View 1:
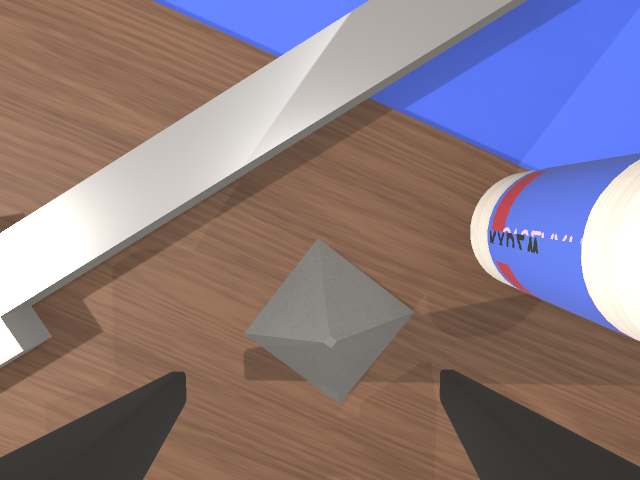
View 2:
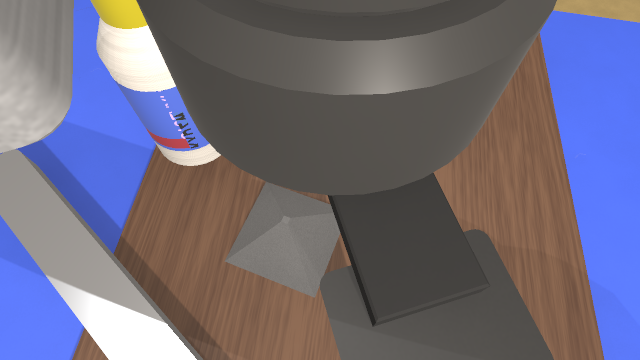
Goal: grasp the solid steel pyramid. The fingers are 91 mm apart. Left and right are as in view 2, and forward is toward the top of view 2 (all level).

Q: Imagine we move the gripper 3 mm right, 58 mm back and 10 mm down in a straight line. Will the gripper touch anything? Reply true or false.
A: true
